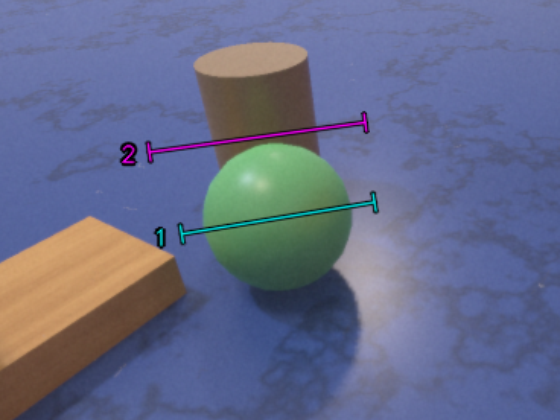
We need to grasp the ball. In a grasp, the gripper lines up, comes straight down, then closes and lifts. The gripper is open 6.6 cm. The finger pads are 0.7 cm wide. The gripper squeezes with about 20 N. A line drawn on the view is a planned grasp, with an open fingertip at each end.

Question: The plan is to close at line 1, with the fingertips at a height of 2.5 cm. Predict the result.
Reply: It's held firmly, and lifts cleanly.
